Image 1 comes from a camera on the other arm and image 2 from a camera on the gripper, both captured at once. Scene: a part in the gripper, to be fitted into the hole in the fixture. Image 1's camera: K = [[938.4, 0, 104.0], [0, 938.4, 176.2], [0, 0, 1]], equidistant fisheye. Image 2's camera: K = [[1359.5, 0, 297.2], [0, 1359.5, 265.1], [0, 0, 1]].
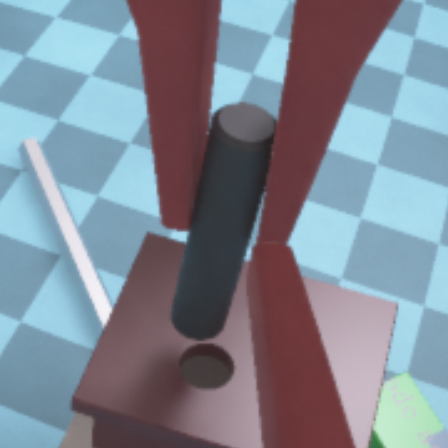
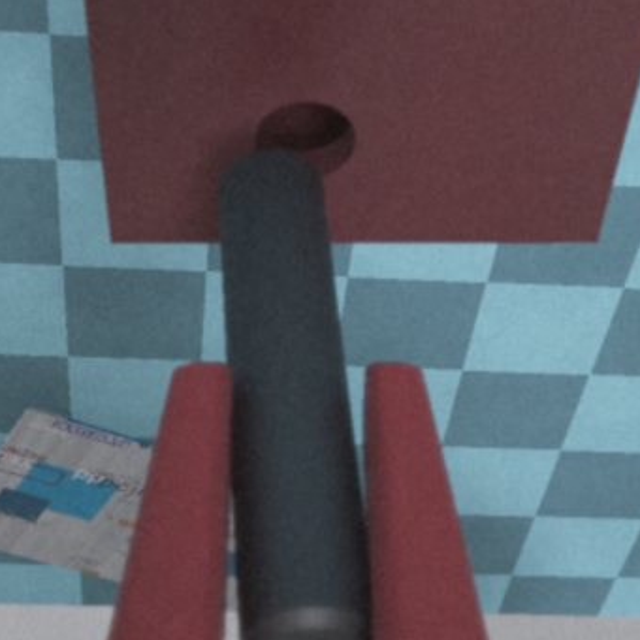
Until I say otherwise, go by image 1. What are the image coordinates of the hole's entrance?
[206, 366]
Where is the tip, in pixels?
[197, 320]
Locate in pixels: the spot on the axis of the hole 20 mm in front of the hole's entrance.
[220, 301]
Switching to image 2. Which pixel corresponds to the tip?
[270, 181]
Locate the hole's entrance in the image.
[305, 141]
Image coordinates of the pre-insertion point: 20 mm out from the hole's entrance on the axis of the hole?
[311, 289]
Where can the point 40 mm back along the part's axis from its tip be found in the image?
[301, 551]
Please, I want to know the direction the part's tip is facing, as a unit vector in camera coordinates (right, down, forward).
[-0.07, -0.73, 0.68]
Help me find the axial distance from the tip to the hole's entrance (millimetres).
9 mm
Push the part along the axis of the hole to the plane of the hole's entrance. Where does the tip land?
[269, 119]
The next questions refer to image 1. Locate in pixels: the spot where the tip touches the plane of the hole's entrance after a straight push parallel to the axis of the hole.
[192, 348]
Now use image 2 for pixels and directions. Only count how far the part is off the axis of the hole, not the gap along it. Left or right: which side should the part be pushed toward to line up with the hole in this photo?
right
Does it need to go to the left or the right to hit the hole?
right
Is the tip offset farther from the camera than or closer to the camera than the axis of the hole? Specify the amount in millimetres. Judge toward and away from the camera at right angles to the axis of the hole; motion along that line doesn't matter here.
Closer, 3 mm
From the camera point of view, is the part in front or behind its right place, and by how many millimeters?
In front, 3 mm
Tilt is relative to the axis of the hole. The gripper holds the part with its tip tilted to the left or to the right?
The tip is tilted to the left.
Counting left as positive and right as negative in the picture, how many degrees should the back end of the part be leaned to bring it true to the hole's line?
3°
